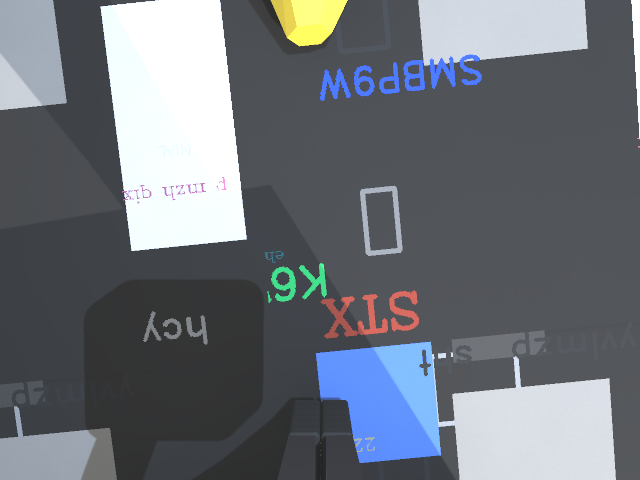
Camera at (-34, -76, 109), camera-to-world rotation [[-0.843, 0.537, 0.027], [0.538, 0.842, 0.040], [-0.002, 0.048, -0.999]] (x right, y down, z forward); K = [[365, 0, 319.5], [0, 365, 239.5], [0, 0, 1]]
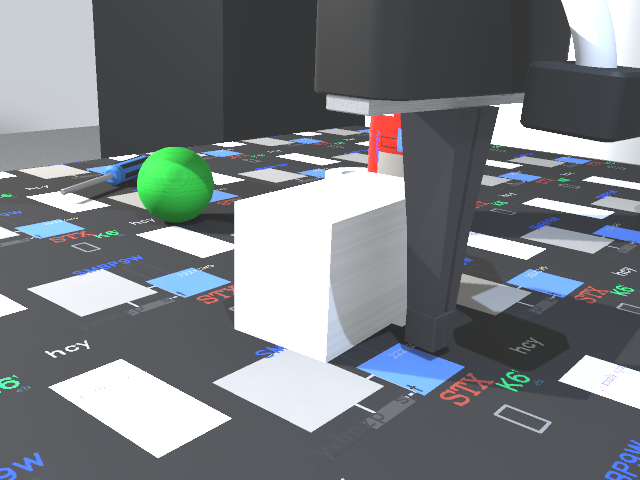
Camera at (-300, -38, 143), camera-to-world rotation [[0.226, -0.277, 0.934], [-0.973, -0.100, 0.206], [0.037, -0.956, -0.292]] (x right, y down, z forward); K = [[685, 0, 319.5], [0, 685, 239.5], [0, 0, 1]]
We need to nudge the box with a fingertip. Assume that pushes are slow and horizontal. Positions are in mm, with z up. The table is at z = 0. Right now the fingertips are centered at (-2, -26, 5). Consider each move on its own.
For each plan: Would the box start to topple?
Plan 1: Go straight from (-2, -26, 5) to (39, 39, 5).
No.
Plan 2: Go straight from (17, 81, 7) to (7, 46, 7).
No.
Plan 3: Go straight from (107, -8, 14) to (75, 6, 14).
No.
